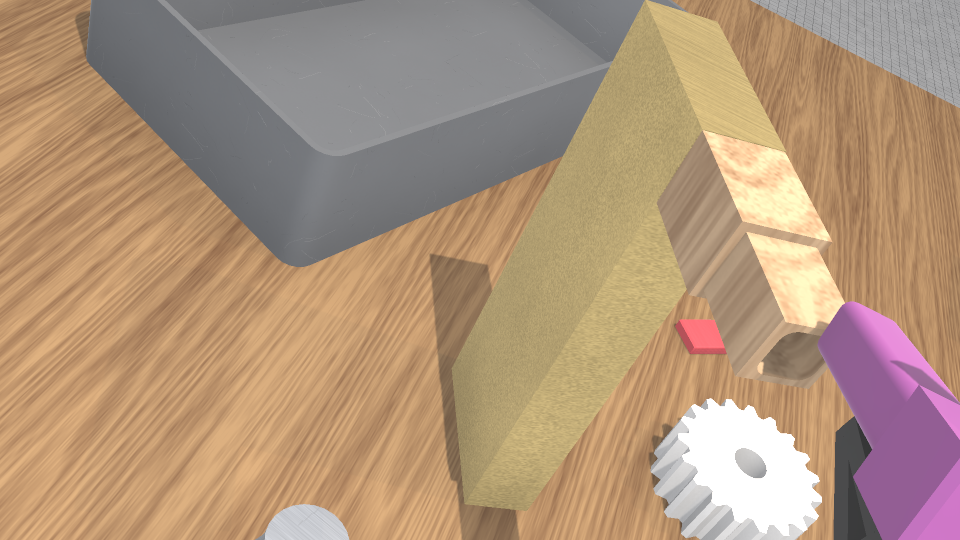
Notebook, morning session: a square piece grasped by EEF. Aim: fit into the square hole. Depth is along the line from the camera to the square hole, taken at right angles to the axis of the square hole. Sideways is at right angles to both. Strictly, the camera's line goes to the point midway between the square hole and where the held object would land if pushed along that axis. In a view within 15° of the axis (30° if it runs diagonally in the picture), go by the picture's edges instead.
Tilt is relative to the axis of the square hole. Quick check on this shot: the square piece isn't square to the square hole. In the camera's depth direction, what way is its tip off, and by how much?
Away from the camera, 31°
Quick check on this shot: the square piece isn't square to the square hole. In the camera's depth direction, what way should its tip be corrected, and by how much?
Toward the camera, 31°
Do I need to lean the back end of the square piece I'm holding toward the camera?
No.
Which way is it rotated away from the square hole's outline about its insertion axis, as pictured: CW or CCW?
CW
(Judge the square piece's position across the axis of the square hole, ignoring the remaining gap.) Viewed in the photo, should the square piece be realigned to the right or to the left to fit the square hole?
Left
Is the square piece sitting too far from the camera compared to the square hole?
No
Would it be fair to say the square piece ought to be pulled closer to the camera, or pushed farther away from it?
pushed
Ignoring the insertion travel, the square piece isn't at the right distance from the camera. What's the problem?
It's too close to the camera.
